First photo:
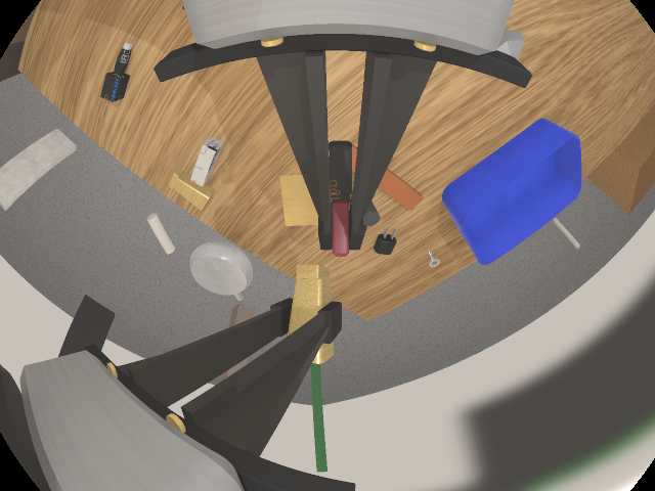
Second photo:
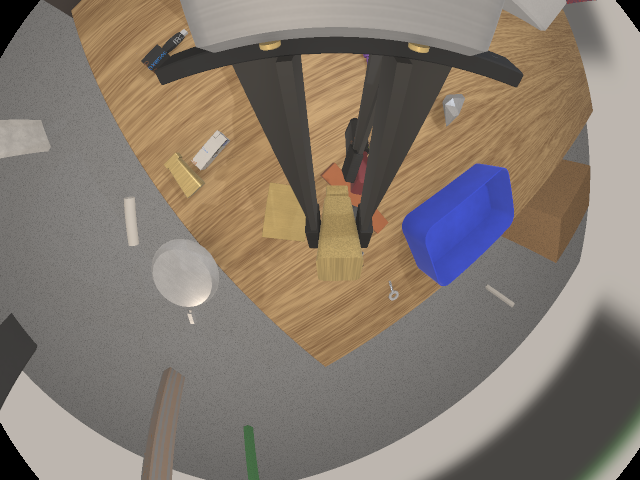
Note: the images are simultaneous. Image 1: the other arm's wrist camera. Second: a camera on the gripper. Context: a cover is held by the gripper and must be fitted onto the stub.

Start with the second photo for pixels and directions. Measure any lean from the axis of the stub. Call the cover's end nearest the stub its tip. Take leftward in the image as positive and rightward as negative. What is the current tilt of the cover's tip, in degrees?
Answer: 1.9°

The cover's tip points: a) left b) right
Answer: a

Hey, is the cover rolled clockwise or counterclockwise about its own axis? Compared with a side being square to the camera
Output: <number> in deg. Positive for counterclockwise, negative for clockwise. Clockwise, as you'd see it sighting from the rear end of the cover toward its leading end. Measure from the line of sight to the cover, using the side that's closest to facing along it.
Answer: -1.9

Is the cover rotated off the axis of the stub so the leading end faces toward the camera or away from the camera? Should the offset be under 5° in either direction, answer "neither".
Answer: Away

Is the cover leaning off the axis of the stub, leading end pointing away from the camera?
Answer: Yes

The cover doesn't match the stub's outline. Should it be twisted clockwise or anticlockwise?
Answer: clockwise

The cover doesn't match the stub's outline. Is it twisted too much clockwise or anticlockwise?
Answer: anticlockwise
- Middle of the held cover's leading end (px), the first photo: (314, 266)
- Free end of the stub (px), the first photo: (340, 255)
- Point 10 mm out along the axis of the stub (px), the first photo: (340, 271)
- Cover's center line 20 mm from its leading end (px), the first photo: (312, 296)
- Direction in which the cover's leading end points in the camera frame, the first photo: [0.04, -0.98, 0.20]
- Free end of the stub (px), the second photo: (360, 189)
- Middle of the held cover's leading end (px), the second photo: (336, 197)
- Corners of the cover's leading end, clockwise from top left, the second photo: (326, 185), (347, 185), (346, 208), (327, 208)
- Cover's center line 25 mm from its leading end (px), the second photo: (337, 223)
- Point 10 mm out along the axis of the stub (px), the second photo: (361, 200)
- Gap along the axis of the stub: 7.5 mm
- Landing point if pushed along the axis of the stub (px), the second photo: (336, 189)
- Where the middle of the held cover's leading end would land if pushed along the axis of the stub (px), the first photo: (314, 255)

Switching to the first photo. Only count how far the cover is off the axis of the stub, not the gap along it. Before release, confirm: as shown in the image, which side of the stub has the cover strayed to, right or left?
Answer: Left

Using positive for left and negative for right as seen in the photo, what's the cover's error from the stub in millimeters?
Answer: +17.0 mm
